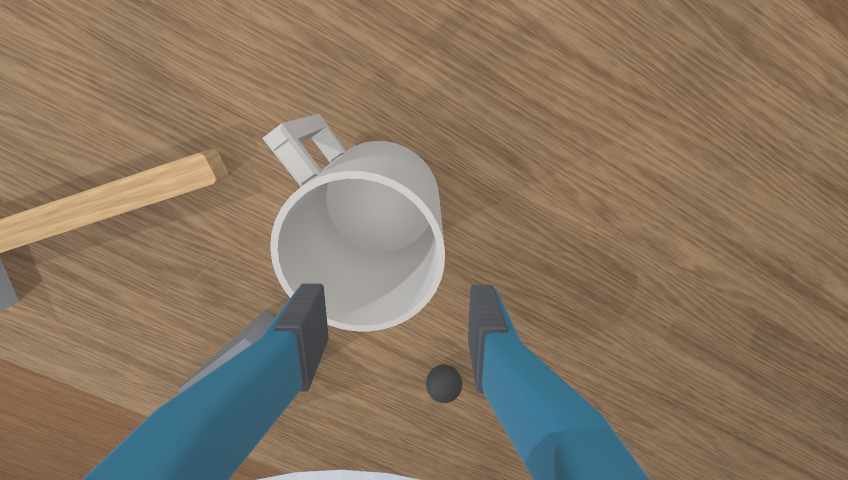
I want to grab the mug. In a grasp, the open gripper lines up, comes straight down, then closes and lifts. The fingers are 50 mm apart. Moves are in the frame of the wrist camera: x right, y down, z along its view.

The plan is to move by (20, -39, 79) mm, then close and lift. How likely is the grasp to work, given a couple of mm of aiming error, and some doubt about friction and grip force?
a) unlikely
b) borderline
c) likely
c

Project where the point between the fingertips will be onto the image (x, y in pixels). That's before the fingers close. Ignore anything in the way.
(443, 216)

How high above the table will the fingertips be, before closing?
69 mm
